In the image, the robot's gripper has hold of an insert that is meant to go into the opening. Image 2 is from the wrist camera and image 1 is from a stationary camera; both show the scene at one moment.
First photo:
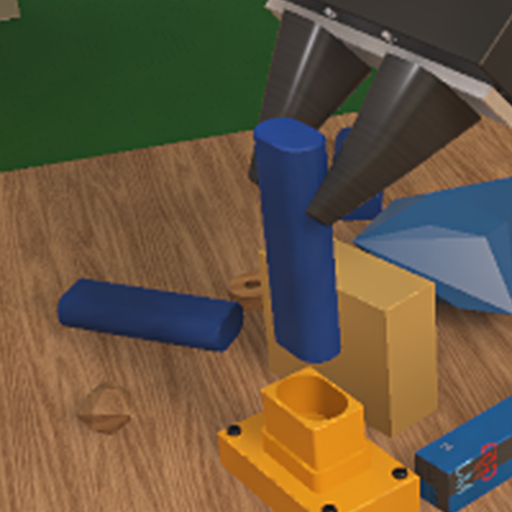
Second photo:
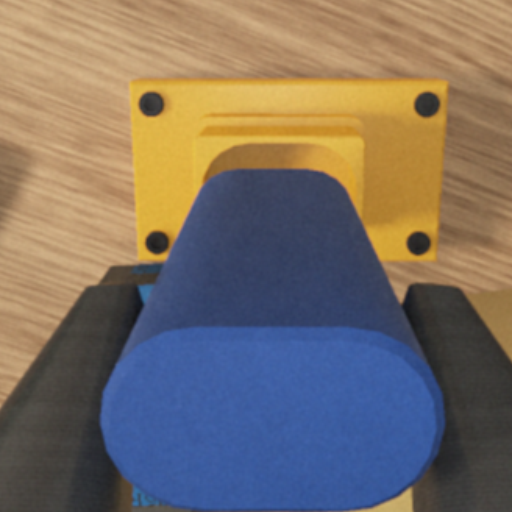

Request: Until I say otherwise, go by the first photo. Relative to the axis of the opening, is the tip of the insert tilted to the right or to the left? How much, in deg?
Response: 0°
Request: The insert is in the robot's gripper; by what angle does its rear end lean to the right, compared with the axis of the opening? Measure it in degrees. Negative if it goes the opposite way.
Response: 0
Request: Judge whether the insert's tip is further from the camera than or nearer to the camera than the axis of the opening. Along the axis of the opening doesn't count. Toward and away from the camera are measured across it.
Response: Nearer
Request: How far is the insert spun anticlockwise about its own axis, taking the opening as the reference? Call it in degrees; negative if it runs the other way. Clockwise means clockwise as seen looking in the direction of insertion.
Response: 0
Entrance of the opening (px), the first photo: [311, 397]
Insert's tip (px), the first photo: [307, 344]
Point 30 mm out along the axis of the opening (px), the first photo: [306, 334]
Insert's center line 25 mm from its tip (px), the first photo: [303, 290]
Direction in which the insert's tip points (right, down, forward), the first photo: [0.05, 0.84, 0.54]
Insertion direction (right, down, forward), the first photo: [0.05, 0.84, 0.54]
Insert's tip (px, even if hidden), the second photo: [272, 216]
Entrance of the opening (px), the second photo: [278, 193]
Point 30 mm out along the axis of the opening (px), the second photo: [279, 222]
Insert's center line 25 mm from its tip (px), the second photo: [272, 248]
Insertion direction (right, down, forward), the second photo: [0.01, -0.32, 0.95]
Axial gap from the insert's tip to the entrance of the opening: 26.2 mm
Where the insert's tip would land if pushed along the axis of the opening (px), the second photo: [273, 191]
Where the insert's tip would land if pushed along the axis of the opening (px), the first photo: [312, 399]
